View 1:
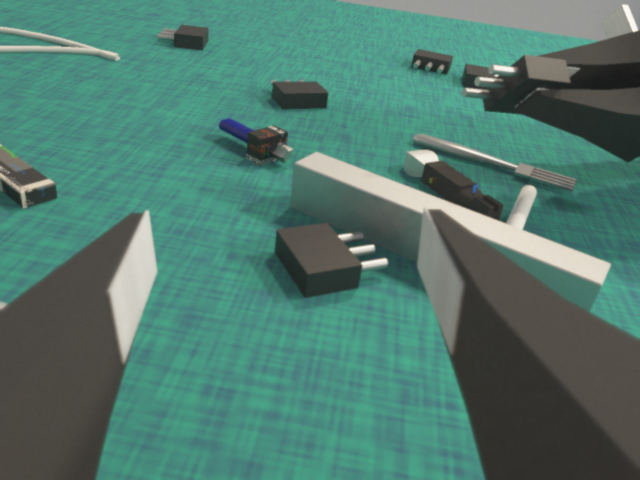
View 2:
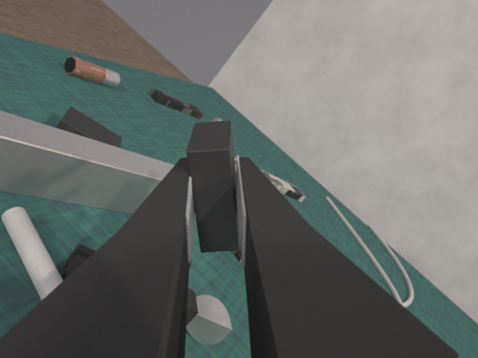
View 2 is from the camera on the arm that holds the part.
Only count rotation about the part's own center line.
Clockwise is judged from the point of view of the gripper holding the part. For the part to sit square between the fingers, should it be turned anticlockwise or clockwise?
Clockwise
